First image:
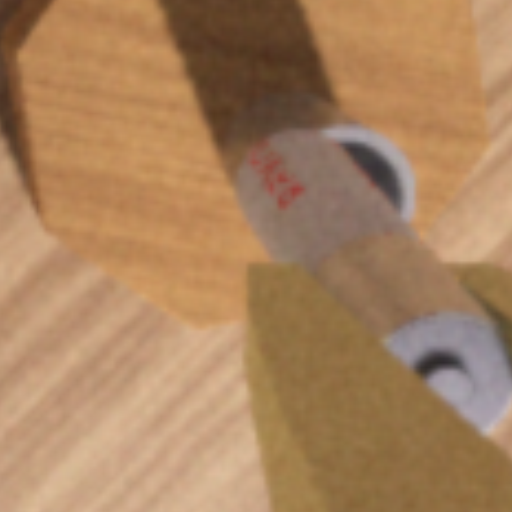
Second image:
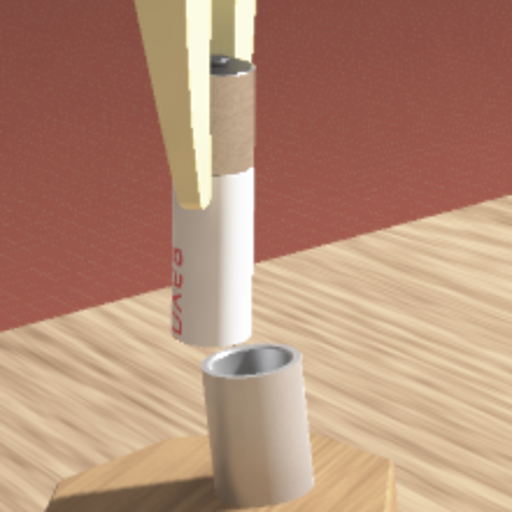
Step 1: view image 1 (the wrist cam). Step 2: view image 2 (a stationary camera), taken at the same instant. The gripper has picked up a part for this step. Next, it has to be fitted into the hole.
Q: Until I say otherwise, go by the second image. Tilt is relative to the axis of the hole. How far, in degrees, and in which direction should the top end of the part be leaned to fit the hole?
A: 6.8° to the left
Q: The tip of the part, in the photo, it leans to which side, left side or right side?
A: left
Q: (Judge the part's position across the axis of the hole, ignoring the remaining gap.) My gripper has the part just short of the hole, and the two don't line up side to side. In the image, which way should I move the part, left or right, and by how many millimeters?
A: Right, 6.7 mm
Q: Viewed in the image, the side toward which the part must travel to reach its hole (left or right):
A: Right
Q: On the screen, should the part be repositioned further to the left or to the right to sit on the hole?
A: It should be repositioned further to the right.
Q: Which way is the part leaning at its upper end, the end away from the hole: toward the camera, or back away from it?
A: Toward the camera
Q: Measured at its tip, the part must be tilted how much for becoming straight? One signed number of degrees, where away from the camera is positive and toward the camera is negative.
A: -3.1°
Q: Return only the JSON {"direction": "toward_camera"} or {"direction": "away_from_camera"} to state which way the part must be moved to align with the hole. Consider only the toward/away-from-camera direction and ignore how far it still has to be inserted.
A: {"direction": "away_from_camera"}
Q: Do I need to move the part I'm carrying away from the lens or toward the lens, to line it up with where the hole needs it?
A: I need to move it away from the lens.
